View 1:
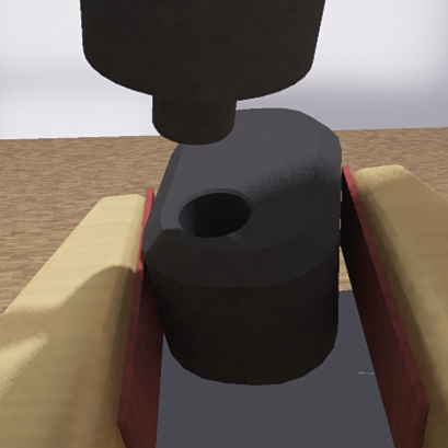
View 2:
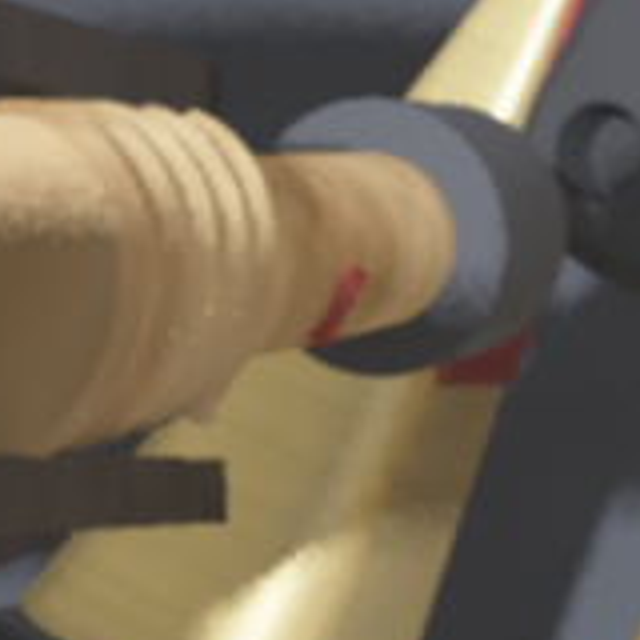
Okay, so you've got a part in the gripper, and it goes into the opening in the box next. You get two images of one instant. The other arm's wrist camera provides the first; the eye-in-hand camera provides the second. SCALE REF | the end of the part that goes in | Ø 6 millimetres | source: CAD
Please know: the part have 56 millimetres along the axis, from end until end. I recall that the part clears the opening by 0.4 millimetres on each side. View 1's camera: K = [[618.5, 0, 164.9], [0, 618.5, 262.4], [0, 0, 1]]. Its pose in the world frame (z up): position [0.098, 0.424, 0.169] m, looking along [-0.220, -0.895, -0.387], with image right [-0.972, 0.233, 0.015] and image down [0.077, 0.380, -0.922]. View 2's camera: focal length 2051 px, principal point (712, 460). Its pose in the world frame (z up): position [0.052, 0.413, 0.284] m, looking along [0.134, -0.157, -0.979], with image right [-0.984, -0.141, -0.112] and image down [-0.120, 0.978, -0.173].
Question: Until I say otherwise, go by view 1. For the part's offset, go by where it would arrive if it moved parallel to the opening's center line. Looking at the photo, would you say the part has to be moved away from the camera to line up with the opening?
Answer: Yes
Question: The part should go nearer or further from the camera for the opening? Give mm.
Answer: Further, 6 mm.
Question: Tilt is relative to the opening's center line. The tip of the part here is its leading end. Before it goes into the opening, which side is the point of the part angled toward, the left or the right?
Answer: It's angled toward the left.
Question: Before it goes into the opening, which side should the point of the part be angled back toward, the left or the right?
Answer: It should be angled back toward the right.
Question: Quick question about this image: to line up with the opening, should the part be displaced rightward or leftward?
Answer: It should be displaced rightward.
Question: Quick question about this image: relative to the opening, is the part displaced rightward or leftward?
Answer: It's displaced leftward.
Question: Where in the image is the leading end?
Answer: (192, 124)
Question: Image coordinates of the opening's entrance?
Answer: (213, 211)
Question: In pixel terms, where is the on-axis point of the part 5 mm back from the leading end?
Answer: (197, 58)
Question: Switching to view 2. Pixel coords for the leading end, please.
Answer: (476, 226)
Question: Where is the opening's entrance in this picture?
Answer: (597, 153)
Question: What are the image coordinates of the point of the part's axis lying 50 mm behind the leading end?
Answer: (68, 280)
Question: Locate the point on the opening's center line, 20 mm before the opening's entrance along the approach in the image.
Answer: (448, 130)
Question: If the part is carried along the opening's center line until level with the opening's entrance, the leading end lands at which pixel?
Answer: (567, 232)
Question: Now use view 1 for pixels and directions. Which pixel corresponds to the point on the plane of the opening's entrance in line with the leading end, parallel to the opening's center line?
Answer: (213, 252)
